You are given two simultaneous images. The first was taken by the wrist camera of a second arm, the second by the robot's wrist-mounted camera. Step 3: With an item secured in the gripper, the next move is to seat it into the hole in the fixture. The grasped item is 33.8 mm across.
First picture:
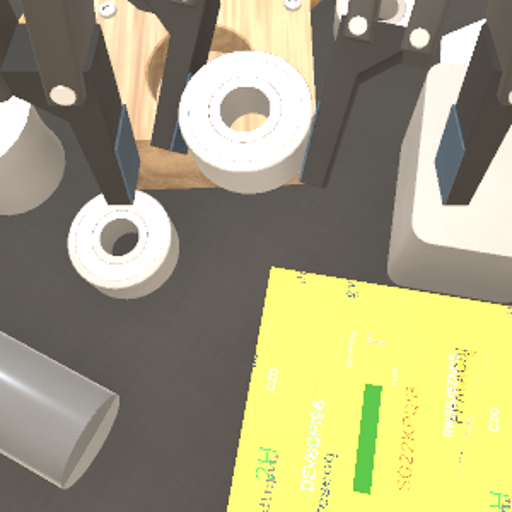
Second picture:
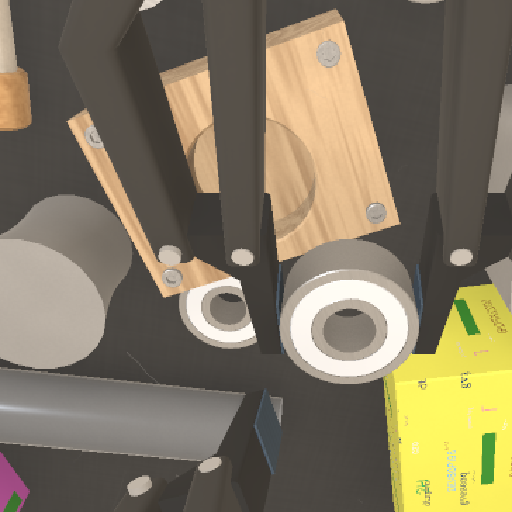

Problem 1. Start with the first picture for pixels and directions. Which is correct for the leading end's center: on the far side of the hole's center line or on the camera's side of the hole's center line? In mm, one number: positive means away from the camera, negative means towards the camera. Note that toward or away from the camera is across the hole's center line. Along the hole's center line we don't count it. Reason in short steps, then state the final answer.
The first picture: leading end at (251, 134), hole at (202, 70)
The second picture: leading end at (348, 297), hole at (250, 184)
Let g be the gap along the axis, d the offset away from the first picture's camera, and s the offset to the right in the first picture
s ≈ 10.6 mm
In the first picture it looks -19.7 mm out along the axis: 0.53 g + 0.84 d - 0.04 s = -19.7
In the second picture it looks 21.0 mm out along the axis: 0.33 g - 0.67 d - 0.67 s = 21.0
Solving: g = 16.9 mm, d = -33.6 mm
Answer: -33.6
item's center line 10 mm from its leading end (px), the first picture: (247, 118)
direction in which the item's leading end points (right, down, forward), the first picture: [0.08, 0.36, 0.93]
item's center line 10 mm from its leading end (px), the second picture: (348, 318)
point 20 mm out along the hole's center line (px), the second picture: (243, 212)
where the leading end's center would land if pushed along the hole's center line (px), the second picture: (344, 268)
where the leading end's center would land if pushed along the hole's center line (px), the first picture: (255, 160)

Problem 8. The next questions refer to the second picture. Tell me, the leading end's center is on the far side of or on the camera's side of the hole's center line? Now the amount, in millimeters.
23.6 mm to the far side

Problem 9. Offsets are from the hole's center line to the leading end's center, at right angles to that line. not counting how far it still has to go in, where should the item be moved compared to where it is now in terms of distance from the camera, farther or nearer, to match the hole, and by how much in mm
nearer, 23.6 mm
